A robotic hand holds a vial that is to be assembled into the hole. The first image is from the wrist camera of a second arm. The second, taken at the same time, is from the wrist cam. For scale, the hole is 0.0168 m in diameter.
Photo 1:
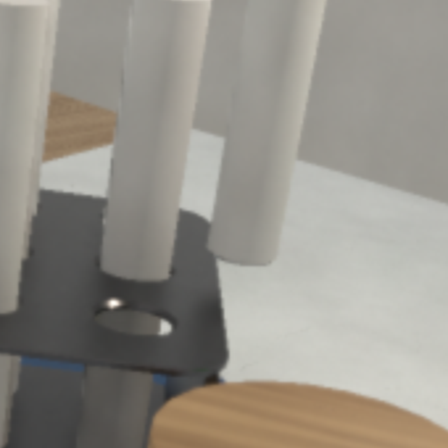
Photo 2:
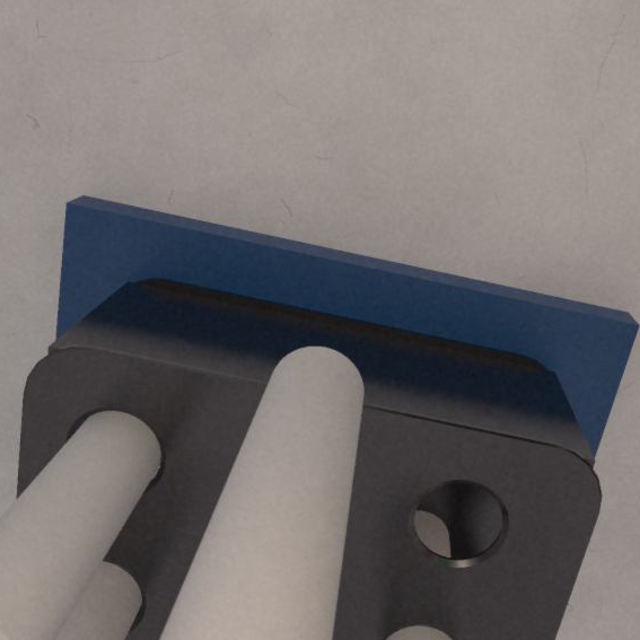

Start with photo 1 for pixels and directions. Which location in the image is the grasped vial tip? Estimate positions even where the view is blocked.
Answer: [241, 255]
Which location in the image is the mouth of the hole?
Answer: [133, 317]
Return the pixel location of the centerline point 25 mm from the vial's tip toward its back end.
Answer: [260, 147]
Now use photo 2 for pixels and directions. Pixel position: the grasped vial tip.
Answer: [317, 389]
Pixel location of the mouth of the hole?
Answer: [458, 524]
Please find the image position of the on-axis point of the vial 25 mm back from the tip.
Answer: [300, 451]
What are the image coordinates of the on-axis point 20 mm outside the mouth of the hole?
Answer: [464, 584]
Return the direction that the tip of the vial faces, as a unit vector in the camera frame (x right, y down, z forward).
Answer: [0.05, -0.36, 0.93]
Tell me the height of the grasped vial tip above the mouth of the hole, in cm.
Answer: 0.65
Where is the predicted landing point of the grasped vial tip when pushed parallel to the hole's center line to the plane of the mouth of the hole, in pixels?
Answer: [320, 376]
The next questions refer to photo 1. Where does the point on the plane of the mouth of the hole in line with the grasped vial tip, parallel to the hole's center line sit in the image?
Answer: [236, 282]
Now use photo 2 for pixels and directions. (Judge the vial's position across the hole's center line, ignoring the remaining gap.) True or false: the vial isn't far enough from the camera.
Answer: True
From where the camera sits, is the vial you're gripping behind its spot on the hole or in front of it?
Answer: In front
